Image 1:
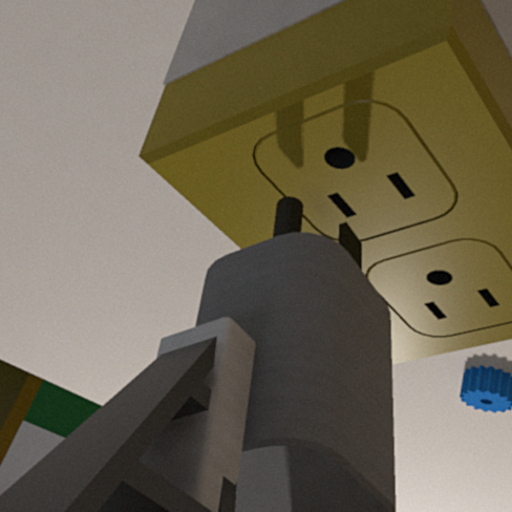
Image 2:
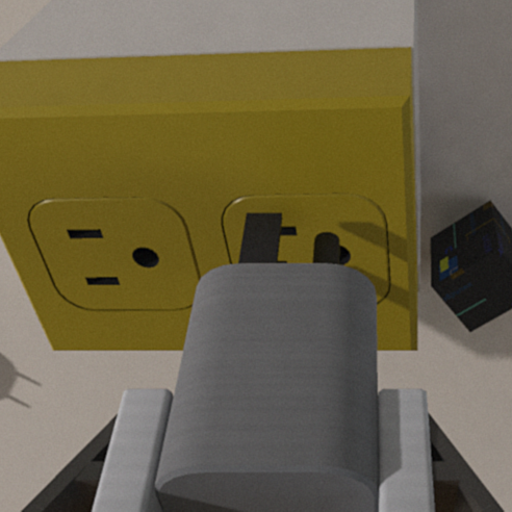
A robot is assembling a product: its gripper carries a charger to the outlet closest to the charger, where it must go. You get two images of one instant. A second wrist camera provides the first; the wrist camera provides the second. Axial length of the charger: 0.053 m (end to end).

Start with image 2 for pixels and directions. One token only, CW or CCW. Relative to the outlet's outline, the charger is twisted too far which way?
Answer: CW
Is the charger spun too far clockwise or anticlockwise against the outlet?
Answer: clockwise
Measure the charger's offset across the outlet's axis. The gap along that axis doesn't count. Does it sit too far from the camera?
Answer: No.
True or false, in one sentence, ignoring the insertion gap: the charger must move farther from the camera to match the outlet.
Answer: True, it must move farther from the camera.
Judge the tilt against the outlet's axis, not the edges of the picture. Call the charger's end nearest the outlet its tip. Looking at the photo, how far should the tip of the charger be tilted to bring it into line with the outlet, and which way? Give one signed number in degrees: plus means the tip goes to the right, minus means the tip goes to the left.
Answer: 5°
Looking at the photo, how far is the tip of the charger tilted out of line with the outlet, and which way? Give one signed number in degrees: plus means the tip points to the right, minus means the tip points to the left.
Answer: -5°
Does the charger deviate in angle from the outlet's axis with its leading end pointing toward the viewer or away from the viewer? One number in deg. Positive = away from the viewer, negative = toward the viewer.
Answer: -6
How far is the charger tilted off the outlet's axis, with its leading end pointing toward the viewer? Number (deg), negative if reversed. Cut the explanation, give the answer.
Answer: +6
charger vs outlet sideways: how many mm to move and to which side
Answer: 3.0 mm, right
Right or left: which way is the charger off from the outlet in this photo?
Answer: It's off to the left.
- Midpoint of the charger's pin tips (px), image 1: (306, 225)
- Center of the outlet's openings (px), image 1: (356, 178)
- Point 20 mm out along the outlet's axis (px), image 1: (345, 267)
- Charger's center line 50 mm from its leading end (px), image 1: (285, 485)
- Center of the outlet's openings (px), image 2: (308, 255)
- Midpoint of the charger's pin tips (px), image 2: (295, 238)
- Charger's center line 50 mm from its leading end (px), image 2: (271, 495)
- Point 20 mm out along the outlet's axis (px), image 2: (294, 326)
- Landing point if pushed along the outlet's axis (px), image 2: (300, 215)
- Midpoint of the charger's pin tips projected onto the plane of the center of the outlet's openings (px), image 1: (311, 195)
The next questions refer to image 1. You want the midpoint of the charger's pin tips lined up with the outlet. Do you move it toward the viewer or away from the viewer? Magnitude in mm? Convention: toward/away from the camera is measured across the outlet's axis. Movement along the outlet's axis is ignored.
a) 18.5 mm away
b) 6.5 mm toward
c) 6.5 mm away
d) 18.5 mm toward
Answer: b
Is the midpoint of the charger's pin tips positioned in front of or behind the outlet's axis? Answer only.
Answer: Behind
